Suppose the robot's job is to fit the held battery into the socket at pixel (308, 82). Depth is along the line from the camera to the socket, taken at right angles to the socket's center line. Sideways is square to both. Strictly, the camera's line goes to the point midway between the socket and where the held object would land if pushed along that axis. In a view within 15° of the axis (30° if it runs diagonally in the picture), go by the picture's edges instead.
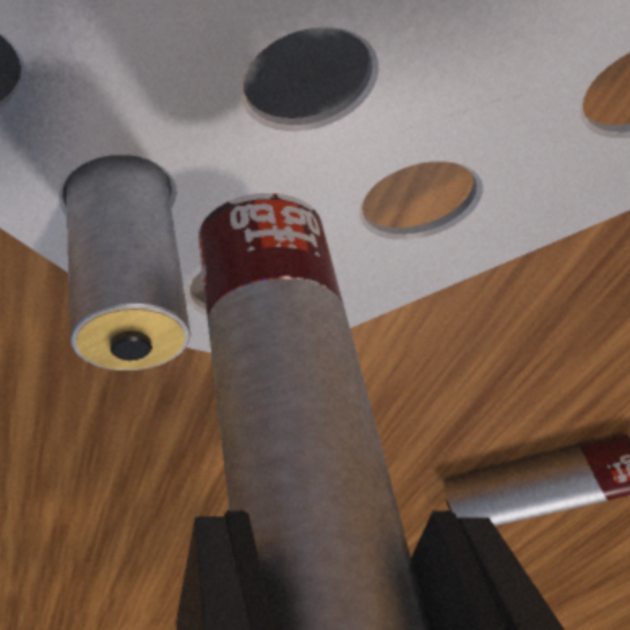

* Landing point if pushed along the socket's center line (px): [237, 146]
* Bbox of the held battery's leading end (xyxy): [197, 190, 321, 269]
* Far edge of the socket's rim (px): [319, 124]
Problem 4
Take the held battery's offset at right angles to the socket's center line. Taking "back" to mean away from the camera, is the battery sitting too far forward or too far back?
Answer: too far back
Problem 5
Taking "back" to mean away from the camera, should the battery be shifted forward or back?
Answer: forward
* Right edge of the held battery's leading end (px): [320, 218]
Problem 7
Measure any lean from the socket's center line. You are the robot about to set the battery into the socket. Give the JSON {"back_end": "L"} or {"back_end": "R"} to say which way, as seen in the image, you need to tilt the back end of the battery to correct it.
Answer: {"back_end": "R"}
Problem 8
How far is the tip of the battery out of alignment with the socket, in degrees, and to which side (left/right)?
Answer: 2 degrees, right
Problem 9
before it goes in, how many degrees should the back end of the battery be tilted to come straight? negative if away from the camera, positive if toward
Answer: -2°
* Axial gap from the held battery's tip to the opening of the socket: 14.5 mm
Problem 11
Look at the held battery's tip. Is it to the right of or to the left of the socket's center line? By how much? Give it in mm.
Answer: 10.5 mm left
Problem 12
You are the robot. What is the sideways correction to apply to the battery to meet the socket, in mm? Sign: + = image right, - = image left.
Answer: +10.5 mm
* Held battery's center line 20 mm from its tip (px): [287, 383]
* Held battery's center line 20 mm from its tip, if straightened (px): [297, 385]
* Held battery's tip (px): [259, 232]
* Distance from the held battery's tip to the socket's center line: 12.9 mm
